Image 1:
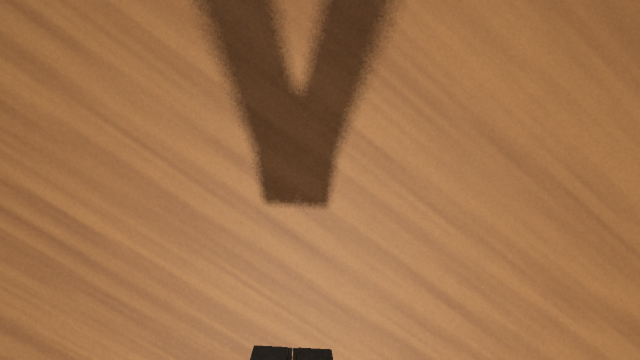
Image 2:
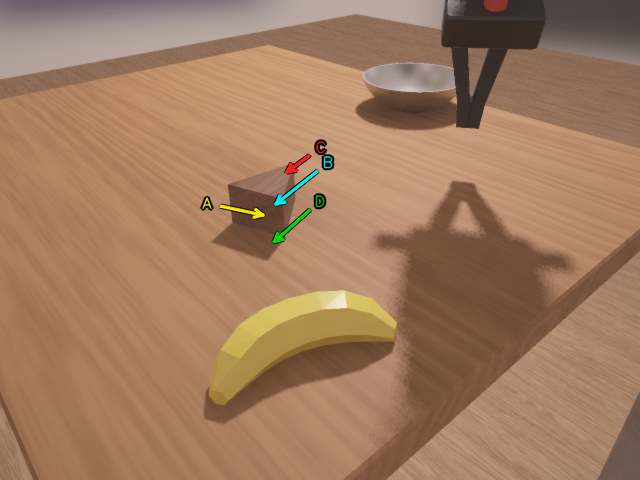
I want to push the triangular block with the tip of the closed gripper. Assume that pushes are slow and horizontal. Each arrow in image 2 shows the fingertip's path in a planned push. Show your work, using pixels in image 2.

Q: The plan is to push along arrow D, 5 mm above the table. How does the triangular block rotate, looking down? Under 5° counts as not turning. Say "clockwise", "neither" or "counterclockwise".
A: Center of mass: (269, 200)
Path: (309, 210) to (274, 241)
Looking along the push, its line passes 25 mm left of the center of mass.
Pushing on the left turns it clockwise.
Answer: clockwise
